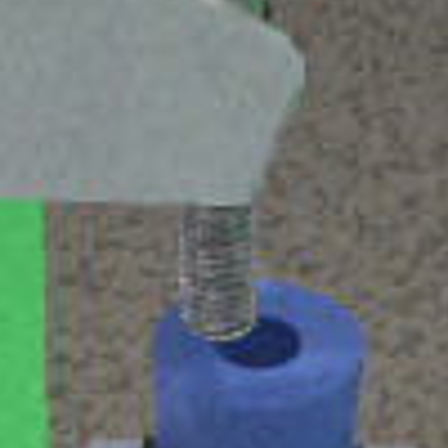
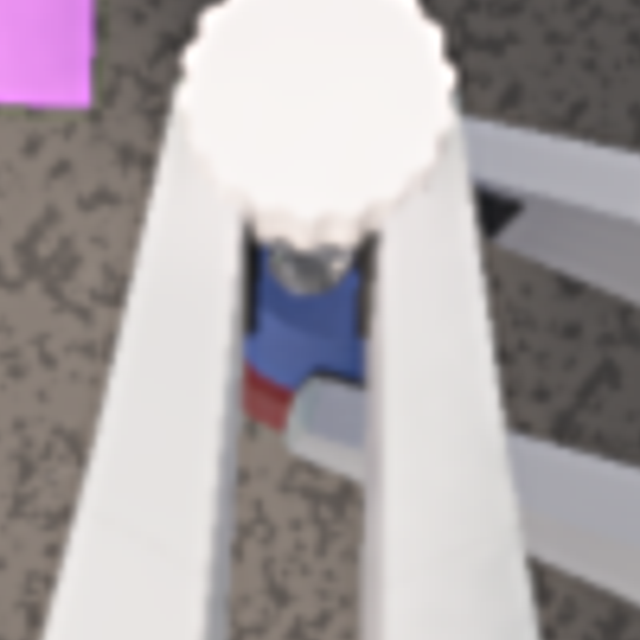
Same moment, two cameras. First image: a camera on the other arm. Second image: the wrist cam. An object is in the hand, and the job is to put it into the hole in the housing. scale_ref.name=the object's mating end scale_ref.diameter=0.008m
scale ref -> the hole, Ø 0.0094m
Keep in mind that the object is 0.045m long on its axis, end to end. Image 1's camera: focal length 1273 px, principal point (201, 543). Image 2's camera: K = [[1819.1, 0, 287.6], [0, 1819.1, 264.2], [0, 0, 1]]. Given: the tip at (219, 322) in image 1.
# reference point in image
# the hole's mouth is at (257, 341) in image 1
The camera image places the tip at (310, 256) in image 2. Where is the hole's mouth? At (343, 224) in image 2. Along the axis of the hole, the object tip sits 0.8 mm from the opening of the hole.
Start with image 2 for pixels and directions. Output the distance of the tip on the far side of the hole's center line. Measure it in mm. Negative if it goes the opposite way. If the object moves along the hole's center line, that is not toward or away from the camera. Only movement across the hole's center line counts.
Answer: -4
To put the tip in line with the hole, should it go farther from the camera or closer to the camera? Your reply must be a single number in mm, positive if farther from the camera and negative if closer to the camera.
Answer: 4
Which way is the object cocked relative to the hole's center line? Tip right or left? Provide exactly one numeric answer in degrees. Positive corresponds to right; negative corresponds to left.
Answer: 3.0
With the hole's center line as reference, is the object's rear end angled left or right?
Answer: Left
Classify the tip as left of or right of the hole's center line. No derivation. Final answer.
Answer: Left
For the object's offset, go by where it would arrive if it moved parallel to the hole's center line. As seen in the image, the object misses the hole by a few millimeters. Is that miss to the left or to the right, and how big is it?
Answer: To the left, 2 mm
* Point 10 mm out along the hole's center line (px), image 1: (260, 260)
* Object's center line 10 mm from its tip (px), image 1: (219, 238)
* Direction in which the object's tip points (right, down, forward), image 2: [0.00, 0.26, 0.97]
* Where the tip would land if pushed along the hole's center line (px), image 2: (309, 258)
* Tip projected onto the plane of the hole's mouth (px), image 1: (219, 328)
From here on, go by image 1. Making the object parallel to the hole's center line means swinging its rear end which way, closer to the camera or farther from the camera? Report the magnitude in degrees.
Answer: 3.0° closer
